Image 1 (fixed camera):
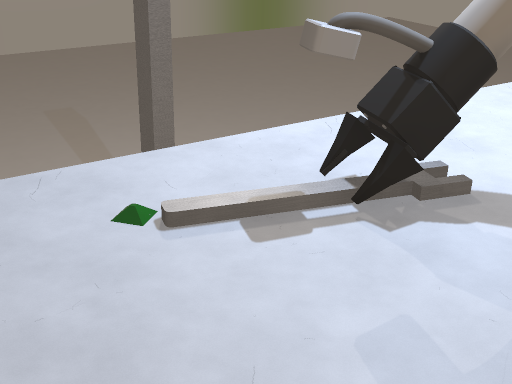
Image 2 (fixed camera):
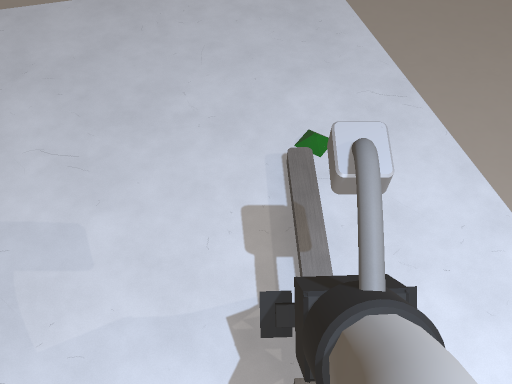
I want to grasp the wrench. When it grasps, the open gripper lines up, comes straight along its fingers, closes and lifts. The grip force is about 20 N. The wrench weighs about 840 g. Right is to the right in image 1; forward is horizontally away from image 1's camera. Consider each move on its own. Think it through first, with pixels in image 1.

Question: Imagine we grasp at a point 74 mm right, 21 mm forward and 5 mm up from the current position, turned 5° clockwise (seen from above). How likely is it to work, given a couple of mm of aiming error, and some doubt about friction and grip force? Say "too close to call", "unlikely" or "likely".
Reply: Open fingertips: (399, 162) and (429, 187)
Their height above the table: 15 mm
Way in: clear.
The fingers overlap it by 1 mm from their tips.
They meet a corner or a slope.
That's too steep for friction to hold.
Answer: unlikely

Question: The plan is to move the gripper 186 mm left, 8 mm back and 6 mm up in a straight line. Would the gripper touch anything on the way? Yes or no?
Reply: Path of the gripper's tip: (337, 187) to (130, 180)
Height above the table: 10 mm to 16 mm
After 51 mm, a finger hits the wrench at (300, 195).
Answer: Yes
